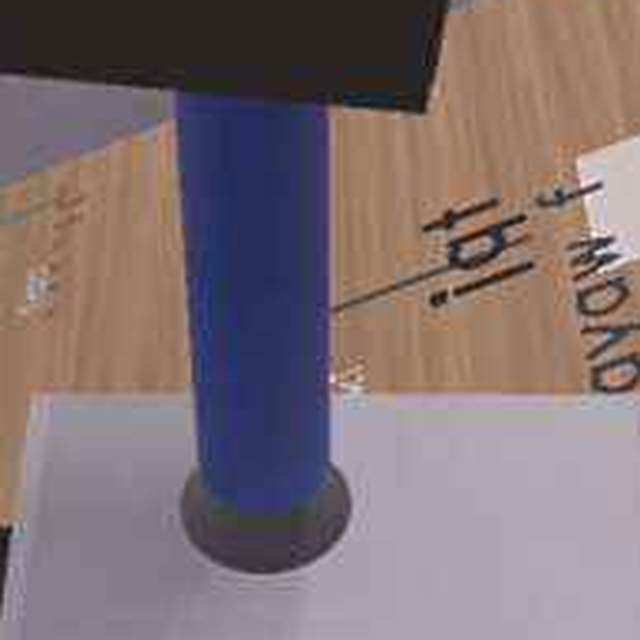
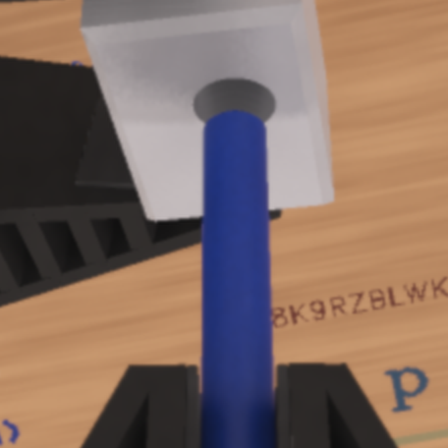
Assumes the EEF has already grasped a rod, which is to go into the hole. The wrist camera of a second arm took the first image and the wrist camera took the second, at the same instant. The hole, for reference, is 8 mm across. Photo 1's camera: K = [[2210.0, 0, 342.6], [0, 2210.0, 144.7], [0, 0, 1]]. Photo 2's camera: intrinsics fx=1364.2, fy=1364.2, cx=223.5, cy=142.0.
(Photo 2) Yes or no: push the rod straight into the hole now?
Yes. It's lined up and straight, so slide it straight in.
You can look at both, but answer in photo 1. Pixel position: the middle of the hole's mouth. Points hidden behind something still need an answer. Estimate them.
(265, 504)
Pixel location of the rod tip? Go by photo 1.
(264, 467)
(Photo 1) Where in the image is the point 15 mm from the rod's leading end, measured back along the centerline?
(255, 228)
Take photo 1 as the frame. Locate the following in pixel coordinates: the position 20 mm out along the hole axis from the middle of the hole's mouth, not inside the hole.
(254, 185)
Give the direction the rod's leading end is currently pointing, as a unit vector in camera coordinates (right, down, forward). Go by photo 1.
[0.00, 0.75, 0.66]
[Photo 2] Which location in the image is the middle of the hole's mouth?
(234, 105)
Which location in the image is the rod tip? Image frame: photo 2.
(234, 126)
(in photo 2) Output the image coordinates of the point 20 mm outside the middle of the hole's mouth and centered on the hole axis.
(236, 282)
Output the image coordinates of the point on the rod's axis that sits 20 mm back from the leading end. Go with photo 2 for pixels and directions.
(236, 308)
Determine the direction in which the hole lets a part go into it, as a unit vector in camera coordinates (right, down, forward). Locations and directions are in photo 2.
[0.00, -0.79, 0.62]
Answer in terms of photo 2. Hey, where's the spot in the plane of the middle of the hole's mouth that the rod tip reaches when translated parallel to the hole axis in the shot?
(234, 105)
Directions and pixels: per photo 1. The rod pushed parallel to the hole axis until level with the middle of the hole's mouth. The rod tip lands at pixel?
(265, 504)
